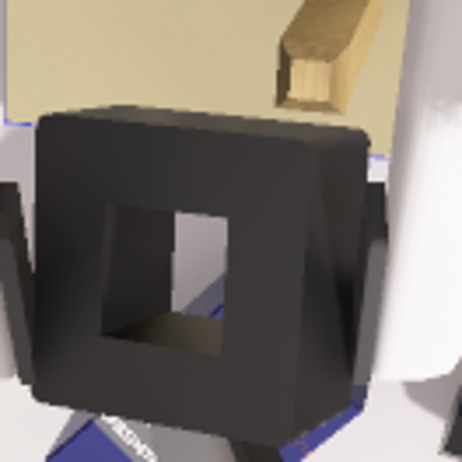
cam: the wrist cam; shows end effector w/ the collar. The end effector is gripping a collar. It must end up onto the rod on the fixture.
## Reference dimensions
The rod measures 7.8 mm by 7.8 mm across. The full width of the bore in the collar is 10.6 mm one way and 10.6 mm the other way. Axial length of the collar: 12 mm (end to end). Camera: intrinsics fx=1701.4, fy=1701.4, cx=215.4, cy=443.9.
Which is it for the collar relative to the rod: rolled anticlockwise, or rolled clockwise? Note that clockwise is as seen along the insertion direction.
Anticlockwise
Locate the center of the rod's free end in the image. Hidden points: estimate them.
[309, 80]
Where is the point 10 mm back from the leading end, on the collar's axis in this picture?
[175, 274]
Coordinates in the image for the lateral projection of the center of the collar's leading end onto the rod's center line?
[235, 224]
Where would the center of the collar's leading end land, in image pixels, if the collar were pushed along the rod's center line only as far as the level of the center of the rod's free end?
[306, 105]
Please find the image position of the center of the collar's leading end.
[230, 257]
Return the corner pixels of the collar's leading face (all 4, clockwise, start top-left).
[113, 103], [372, 128], [350, 415], [103, 372]
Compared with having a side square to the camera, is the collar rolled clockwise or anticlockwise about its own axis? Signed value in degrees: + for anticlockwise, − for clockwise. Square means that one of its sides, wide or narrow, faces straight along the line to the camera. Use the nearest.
-23
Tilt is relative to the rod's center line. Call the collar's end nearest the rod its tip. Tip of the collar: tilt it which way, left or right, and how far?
17° to the left
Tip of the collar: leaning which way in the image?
Right
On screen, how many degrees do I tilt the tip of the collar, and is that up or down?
9°, up
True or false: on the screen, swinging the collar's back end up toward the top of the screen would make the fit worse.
True
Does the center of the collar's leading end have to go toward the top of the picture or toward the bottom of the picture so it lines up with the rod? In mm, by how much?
3 mm up
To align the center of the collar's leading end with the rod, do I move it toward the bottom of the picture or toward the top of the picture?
Up
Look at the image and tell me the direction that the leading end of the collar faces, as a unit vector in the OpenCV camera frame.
[0.44, -0.23, 0.87]
